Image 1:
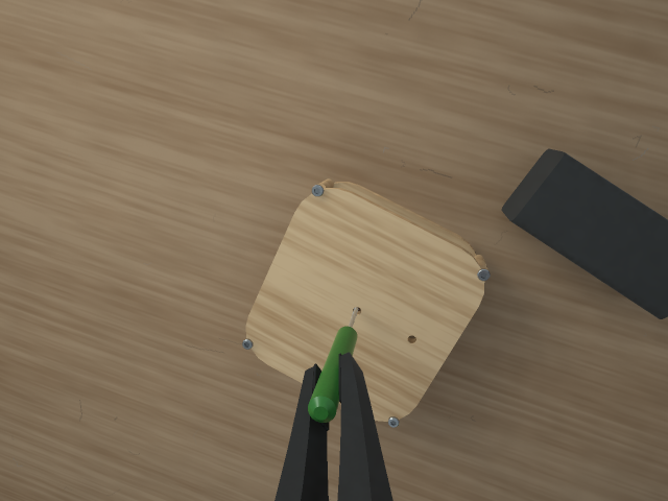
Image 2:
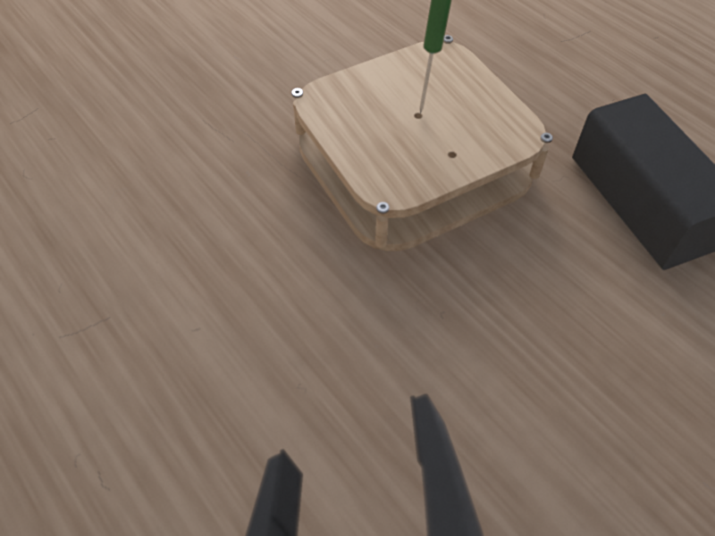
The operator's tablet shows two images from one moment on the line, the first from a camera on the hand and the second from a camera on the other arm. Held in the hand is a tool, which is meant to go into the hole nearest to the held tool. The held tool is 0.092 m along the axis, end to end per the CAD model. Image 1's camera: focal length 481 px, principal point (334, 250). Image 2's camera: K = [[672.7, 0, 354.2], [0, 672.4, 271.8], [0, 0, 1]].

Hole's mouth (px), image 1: (357, 311)
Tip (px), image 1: (357, 307)
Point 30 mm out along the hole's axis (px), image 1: (346, 338)
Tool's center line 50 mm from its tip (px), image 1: (341, 351)
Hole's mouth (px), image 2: (418, 115)
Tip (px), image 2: (420, 113)
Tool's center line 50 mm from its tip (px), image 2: (438, 16)
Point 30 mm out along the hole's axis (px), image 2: (423, 61)
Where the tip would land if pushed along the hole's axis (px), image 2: (420, 113)
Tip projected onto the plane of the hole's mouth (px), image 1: (357, 307)

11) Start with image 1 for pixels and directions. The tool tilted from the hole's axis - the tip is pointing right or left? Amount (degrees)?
Left, 1.1°

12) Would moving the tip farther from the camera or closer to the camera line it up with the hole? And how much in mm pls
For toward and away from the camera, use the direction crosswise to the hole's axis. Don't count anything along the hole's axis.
Farther, 2 mm

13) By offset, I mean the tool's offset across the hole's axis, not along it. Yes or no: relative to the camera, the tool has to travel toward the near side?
No

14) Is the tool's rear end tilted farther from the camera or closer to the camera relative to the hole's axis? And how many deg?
Closer, 3.5°

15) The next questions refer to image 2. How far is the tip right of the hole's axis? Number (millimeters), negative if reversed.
1

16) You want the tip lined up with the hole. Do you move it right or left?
Left
